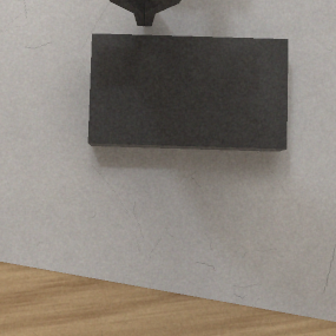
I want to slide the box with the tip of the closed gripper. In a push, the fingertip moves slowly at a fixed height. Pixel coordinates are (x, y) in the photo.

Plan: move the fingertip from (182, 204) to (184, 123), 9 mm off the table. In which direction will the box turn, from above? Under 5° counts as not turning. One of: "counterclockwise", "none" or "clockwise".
none
